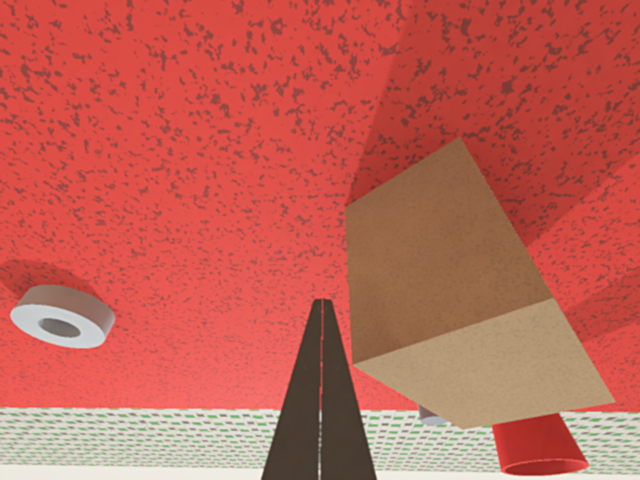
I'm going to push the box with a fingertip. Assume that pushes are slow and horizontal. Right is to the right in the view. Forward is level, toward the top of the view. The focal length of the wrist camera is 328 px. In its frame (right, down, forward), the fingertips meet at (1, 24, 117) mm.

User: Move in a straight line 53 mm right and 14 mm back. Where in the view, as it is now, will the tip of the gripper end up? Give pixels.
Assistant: (460, 330)

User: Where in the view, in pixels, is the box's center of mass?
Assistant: (461, 291)

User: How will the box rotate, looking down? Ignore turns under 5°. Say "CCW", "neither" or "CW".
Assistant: CW
